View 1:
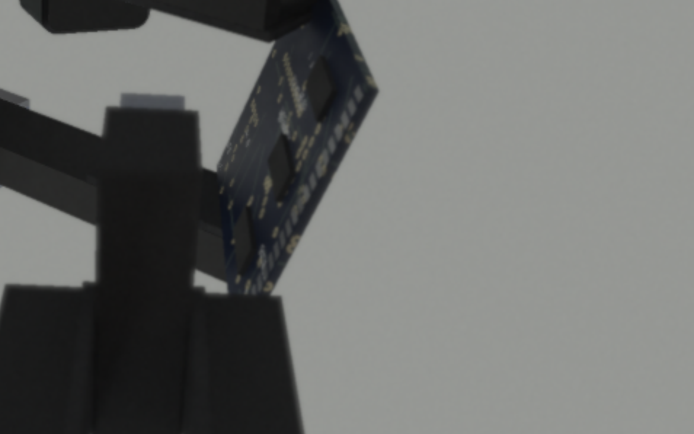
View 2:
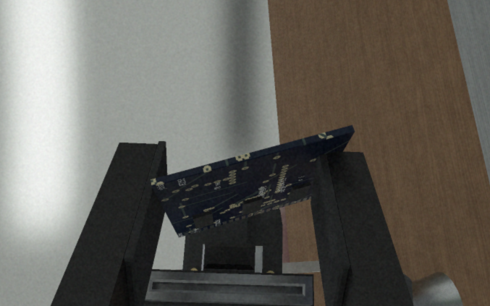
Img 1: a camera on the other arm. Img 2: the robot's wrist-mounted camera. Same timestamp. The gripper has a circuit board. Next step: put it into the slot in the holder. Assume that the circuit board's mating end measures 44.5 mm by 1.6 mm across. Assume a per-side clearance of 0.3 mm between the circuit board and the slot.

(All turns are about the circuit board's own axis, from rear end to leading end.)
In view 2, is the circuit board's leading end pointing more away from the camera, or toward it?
Away
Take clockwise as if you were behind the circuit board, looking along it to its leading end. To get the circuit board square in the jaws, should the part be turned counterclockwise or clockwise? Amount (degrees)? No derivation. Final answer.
Clockwise, 18 deg
